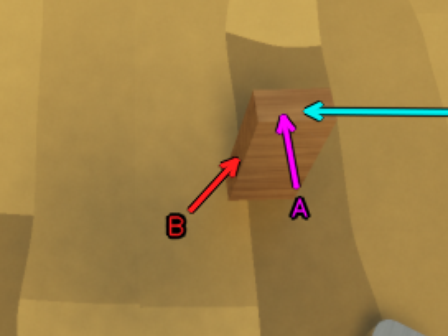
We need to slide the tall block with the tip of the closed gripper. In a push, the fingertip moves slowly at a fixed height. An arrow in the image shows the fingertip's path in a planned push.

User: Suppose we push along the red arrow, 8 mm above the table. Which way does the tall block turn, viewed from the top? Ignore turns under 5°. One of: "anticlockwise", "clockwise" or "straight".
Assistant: clockwise
